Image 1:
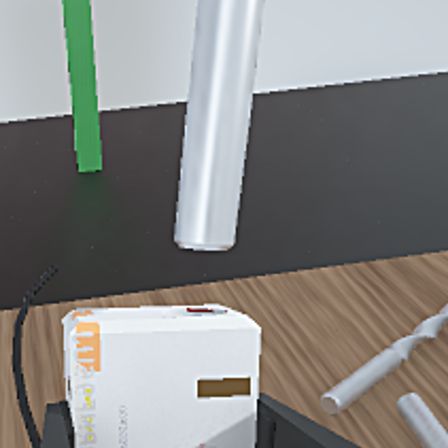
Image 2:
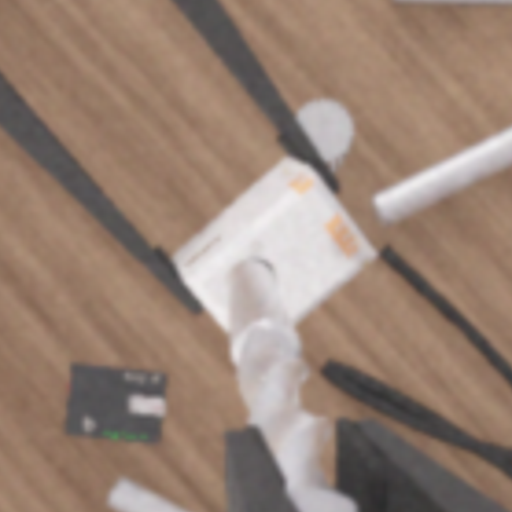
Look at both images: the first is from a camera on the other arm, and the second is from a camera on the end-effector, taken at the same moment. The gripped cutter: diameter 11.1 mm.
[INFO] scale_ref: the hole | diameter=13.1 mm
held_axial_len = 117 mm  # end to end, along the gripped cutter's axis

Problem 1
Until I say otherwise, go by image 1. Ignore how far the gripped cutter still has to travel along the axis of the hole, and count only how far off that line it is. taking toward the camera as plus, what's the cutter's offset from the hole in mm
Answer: +4.2 mm
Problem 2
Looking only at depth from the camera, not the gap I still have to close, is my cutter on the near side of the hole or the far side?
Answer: It's on the near side.
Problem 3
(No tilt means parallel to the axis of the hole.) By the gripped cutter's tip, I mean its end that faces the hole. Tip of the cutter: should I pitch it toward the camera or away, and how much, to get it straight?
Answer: Toward, 2°
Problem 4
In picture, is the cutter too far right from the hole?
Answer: Yes
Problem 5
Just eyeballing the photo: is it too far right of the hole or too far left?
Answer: It's too far right.
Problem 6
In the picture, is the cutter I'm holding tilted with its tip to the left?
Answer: Yes
